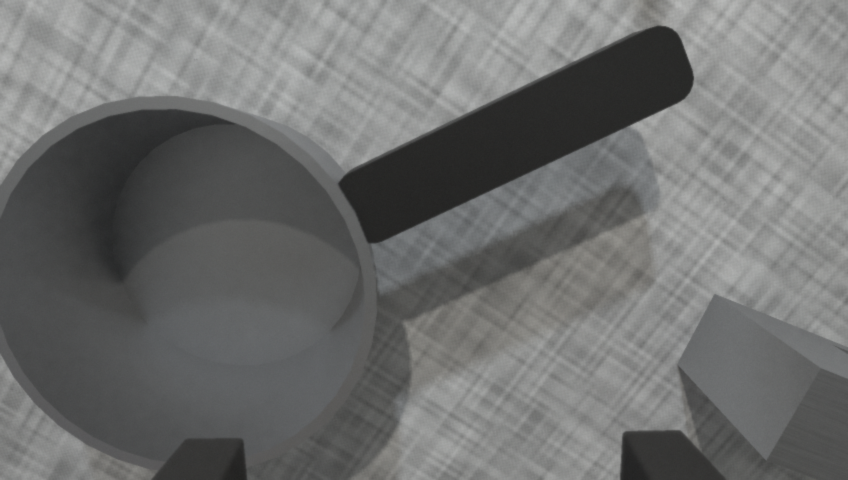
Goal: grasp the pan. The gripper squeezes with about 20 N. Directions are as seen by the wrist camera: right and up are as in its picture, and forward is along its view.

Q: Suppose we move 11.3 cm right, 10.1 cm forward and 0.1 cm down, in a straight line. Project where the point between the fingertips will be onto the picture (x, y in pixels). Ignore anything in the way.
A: (775, 360)

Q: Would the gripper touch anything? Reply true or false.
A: true
